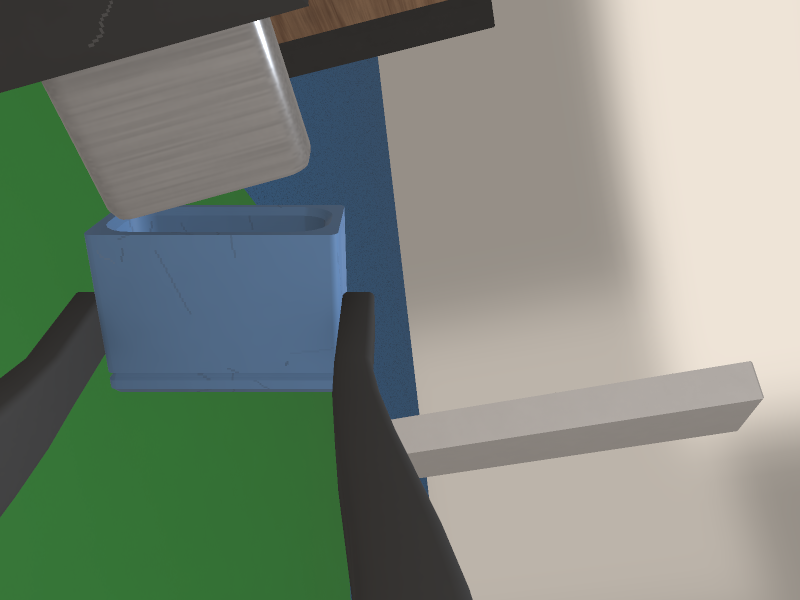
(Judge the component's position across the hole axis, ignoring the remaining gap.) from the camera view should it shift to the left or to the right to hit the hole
to the right

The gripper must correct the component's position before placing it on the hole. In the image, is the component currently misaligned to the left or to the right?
To the left

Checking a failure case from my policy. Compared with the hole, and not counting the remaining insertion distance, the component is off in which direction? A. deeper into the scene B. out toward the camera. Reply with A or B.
B

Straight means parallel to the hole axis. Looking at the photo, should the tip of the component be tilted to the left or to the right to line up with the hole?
To the left.

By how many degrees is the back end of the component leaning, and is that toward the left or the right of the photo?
16°, toward the left.

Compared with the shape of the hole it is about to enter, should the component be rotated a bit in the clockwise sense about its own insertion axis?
Yes

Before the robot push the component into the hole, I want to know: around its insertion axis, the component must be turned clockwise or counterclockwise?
Clockwise

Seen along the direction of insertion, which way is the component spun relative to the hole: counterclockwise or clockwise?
It's spun counterclockwise.

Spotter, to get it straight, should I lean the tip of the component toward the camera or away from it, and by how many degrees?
Toward the camera, 8°
